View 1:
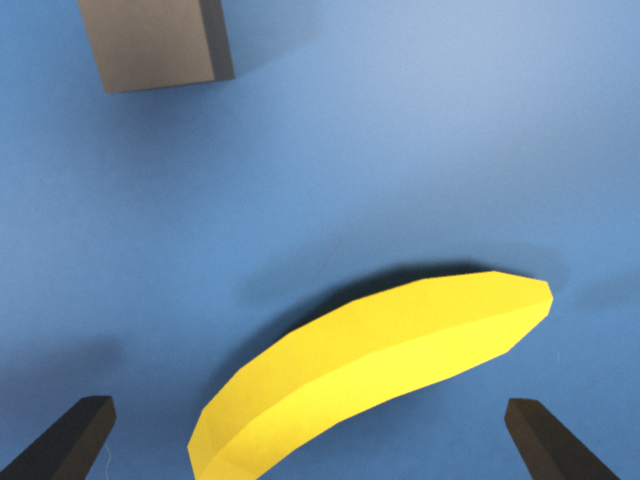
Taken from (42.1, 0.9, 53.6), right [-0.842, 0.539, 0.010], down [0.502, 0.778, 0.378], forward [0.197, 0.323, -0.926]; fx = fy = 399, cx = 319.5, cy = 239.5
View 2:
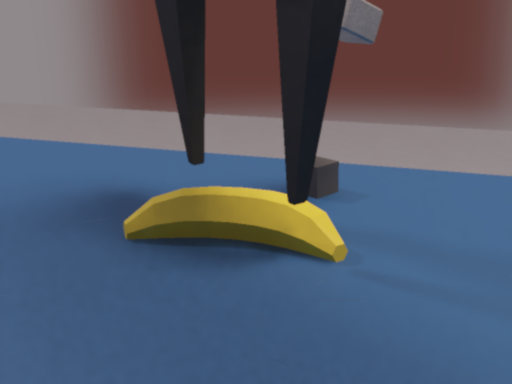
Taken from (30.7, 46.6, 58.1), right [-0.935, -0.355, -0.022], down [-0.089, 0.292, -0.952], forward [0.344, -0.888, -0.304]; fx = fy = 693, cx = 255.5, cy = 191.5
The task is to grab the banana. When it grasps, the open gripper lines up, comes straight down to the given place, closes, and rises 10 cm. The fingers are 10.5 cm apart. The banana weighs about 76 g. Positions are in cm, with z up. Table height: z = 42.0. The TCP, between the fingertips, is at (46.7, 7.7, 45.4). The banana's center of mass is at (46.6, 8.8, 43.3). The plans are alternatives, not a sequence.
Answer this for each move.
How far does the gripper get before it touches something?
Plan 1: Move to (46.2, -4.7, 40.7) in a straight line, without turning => About 2.2 cm
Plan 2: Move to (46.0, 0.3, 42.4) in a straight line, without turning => About 2.2 cm
